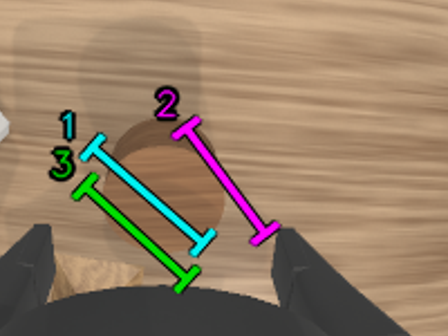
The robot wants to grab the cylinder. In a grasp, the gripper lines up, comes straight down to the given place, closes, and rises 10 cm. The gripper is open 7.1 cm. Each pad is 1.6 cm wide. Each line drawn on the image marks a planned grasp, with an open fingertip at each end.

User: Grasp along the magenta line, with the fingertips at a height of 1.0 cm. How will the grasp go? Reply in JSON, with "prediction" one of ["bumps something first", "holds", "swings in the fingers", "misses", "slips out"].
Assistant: {"prediction": "bumps something first"}
